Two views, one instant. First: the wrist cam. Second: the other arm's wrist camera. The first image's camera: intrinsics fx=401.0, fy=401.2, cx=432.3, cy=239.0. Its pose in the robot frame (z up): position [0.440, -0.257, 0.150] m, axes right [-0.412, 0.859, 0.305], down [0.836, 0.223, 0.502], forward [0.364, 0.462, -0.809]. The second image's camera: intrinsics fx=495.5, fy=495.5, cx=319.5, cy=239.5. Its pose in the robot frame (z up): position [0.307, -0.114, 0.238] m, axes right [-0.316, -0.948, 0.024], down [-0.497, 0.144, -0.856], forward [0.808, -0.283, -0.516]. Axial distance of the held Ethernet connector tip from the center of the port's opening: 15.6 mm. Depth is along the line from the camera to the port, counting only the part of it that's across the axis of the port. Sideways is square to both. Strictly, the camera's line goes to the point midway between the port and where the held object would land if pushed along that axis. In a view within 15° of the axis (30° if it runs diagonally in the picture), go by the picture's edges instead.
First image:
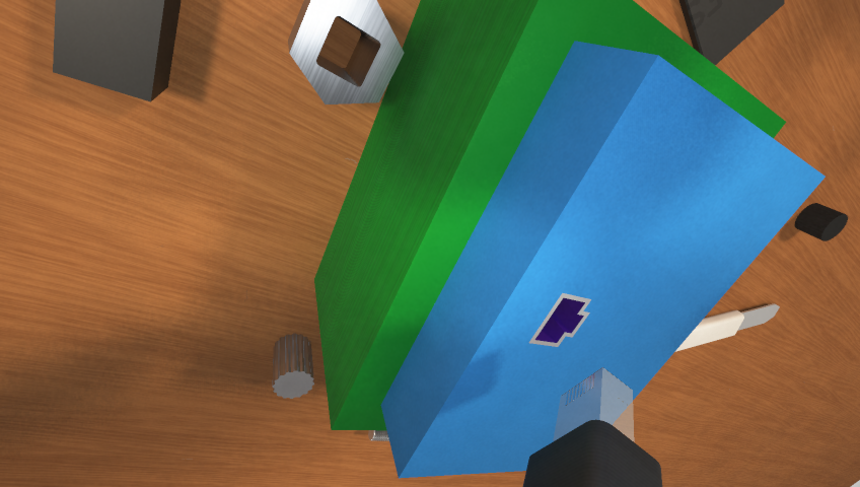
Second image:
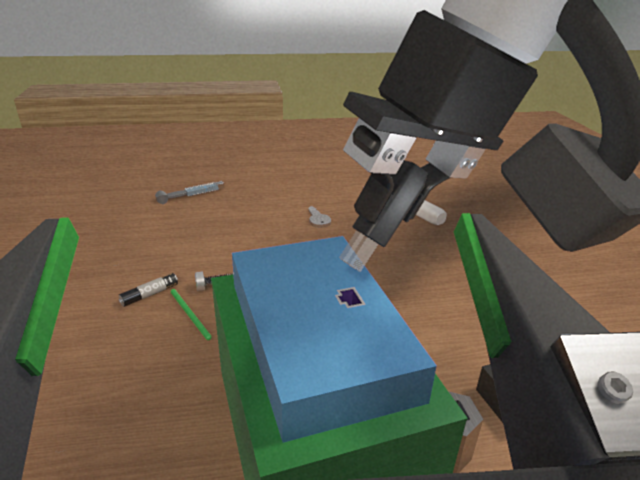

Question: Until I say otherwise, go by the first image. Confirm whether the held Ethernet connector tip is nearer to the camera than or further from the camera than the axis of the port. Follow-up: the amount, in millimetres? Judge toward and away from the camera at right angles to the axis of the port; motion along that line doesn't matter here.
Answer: Further, 2 mm

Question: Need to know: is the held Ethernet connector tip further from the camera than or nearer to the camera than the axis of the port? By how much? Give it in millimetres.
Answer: Further, 2 mm

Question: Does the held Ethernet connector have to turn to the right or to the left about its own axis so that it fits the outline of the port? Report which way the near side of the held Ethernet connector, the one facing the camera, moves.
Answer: Left

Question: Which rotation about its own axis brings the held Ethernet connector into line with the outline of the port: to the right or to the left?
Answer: Left

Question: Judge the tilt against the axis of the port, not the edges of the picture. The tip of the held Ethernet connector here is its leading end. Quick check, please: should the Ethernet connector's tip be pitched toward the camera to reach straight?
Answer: Yes

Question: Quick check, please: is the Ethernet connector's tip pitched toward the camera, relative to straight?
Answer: No

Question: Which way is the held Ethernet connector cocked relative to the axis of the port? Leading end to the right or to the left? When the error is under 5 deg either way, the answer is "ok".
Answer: Right

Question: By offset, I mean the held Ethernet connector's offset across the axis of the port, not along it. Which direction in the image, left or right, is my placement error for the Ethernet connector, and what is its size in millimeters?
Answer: Left, 3 mm
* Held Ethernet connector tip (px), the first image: (595,392)
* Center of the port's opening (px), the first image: (559,321)
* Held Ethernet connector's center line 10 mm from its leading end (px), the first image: (591,435)
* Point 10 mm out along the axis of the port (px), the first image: (588,355)
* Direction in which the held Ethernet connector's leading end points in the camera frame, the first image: [0.39, -0.42, 0.82]
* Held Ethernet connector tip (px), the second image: (349,265)
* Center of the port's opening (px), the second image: (351,297)
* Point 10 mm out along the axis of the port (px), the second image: (352,279)
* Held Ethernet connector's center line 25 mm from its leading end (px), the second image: (379,218)
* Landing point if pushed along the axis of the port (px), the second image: (348,292)
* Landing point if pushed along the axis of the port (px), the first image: (550,334)

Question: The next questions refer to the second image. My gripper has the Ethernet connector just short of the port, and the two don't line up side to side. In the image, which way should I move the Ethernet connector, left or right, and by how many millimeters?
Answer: Right, 2 mm

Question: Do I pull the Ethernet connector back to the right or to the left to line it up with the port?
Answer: right
